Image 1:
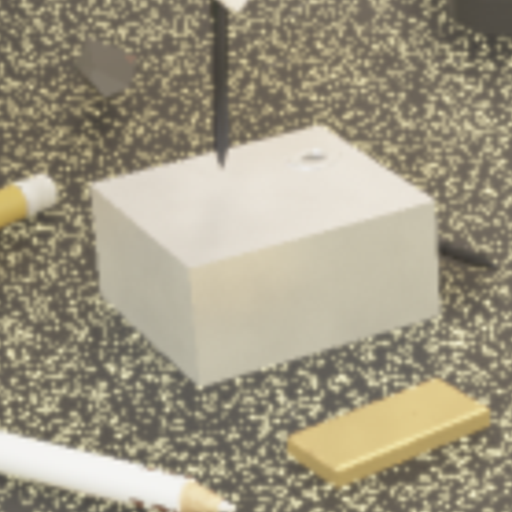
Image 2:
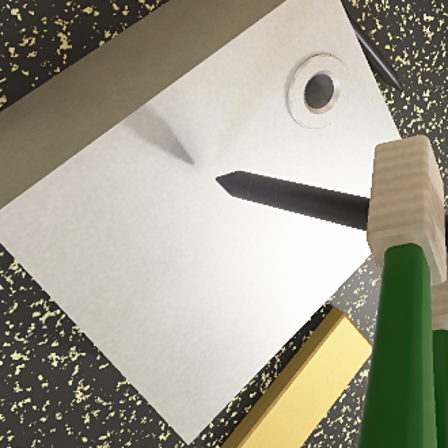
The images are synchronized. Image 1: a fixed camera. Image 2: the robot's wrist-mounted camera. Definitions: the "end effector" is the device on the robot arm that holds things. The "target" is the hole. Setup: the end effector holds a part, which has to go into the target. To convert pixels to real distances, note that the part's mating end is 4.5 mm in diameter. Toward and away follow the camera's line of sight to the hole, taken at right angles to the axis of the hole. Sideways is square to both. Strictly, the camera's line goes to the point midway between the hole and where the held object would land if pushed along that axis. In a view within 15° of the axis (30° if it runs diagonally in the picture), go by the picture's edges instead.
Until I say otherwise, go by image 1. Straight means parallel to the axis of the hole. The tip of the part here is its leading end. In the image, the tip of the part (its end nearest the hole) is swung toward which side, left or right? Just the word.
left
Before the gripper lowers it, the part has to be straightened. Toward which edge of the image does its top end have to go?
Left
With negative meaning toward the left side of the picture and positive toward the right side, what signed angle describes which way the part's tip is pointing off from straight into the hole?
-3°
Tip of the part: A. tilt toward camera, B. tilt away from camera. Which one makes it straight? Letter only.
B
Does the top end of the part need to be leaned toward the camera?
Yes
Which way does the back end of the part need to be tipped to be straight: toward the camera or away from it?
The back end needs to be tipped toward the camera.
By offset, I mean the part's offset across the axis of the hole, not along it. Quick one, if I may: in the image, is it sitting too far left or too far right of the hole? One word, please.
left
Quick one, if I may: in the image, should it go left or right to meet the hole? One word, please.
right
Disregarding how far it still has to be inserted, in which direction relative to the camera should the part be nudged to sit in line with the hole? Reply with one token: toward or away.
away
